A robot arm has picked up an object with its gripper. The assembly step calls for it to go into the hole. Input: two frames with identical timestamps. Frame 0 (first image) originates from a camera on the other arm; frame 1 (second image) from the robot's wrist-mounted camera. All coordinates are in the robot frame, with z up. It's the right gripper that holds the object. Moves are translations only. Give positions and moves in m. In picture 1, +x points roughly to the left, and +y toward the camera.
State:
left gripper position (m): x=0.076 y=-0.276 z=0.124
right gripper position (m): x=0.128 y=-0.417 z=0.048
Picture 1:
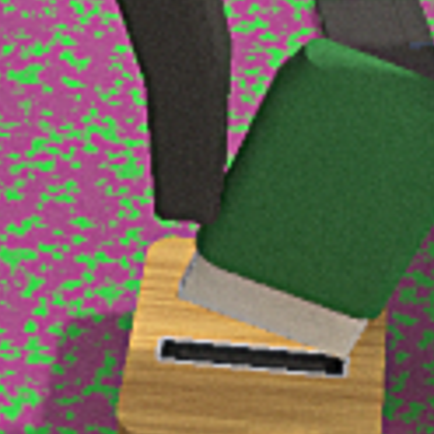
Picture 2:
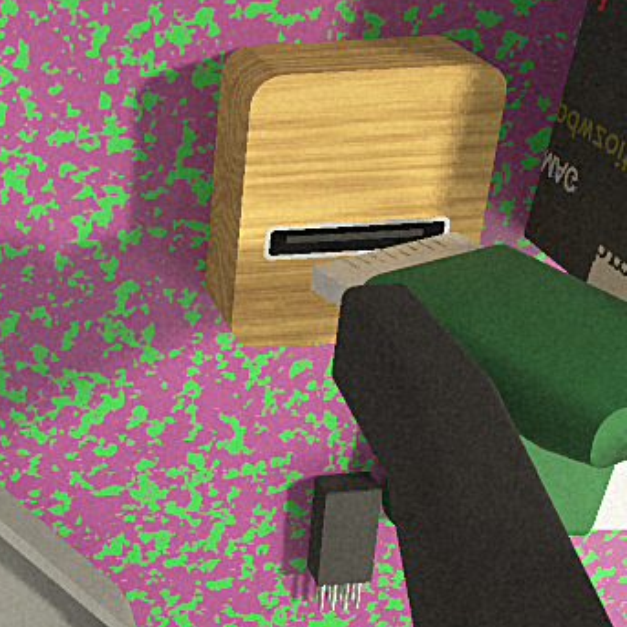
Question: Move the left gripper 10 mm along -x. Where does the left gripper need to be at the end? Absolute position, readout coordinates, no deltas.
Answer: x=0.066 y=-0.276 z=0.124
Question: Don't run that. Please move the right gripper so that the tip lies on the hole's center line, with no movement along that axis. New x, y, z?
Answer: x=0.129 y=-0.417 z=0.048
